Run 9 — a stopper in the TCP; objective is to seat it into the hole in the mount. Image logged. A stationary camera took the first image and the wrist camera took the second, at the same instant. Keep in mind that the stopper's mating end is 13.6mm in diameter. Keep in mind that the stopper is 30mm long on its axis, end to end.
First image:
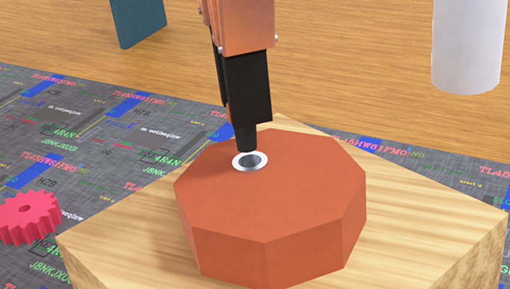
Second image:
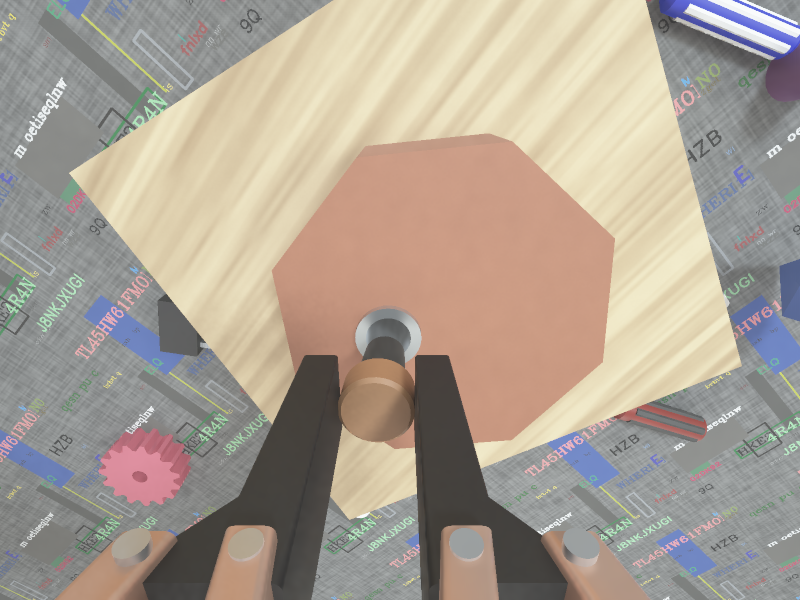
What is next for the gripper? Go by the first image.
Swing the stopper's back end 3° toward the viewer, pivoting on its tip. Shift the stopper 1 mm to the right and 1 mm toward the viewer. Then slide it straight in.
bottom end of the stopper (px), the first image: [247, 147]
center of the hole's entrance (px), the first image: [249, 160]
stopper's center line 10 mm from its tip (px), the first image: [245, 133]
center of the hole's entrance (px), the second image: [388, 338]
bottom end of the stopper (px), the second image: [385, 353]
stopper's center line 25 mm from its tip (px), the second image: [377, 401]
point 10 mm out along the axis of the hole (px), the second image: [387, 354]
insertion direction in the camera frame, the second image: [0.00, -0.40, 0.91]
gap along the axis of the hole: 9 mm
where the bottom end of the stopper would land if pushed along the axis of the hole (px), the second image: [385, 339]
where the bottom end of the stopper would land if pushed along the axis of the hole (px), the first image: [248, 160]

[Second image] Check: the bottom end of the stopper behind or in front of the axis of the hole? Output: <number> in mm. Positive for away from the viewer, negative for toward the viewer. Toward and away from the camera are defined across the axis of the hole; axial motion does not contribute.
0
